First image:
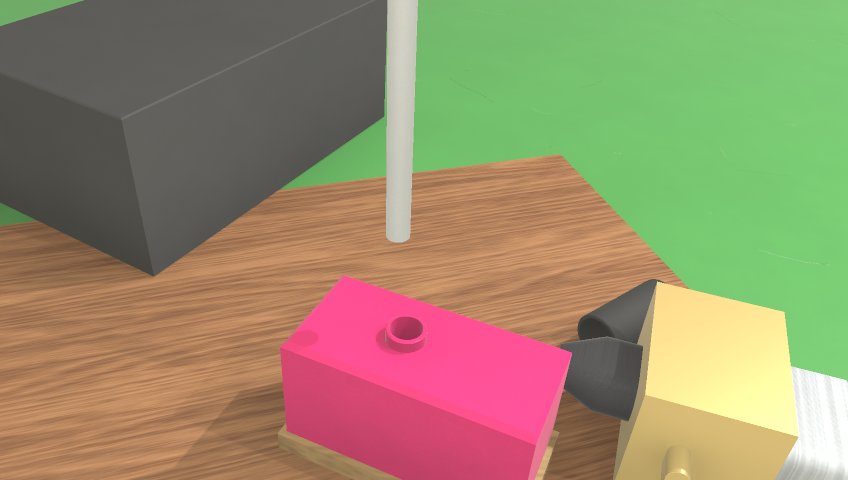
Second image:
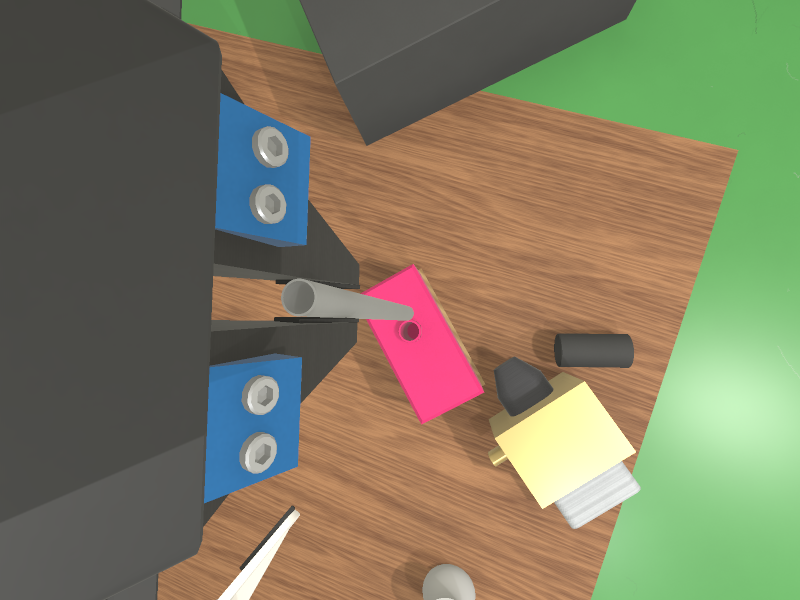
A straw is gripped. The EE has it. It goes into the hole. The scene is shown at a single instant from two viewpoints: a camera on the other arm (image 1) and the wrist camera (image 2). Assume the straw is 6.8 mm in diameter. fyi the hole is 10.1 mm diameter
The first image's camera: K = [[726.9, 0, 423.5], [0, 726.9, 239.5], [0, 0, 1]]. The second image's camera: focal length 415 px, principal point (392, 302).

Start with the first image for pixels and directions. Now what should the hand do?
Shift the straw 3.8 mm right and 8.0 mm towards the camera. Then push it straight in.
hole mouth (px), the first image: (406, 328)
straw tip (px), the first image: (398, 235)
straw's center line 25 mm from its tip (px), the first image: (399, 159)
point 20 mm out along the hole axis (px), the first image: (409, 275)
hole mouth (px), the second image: (409, 331)
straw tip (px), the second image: (406, 313)
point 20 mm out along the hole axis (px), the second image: (404, 331)
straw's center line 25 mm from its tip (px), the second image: (396, 311)
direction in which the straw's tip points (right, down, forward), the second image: [0.19, 0.05, 0.98]
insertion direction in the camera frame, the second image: [0.16, 0.06, 0.99]
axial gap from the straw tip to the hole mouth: 27.9 mm
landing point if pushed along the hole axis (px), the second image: (413, 315)
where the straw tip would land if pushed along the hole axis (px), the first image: (394, 309)
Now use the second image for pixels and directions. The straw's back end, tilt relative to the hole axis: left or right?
left
